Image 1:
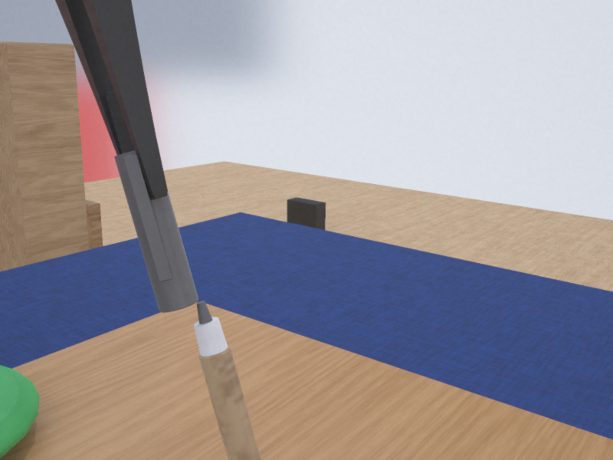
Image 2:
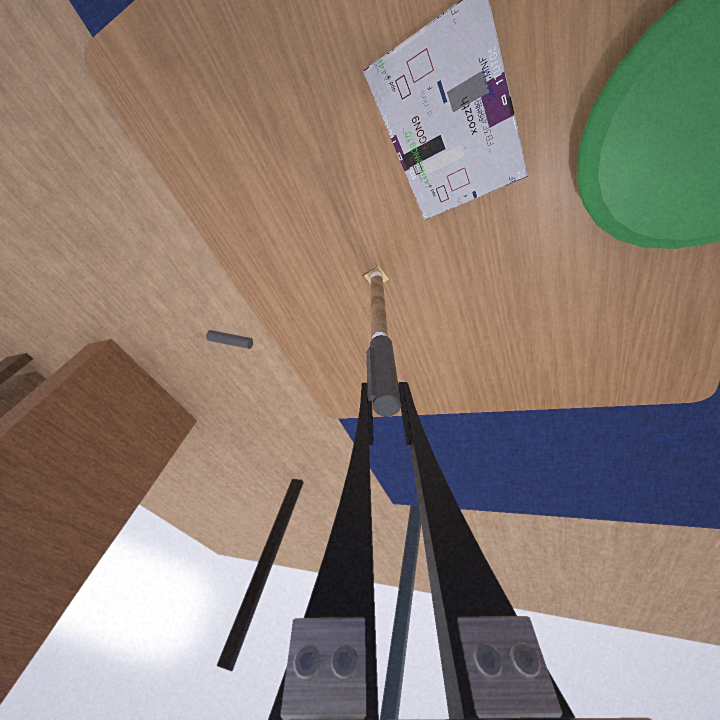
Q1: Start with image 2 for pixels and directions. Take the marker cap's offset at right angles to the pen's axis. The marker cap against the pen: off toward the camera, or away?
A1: toward the camera
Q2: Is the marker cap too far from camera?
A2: No
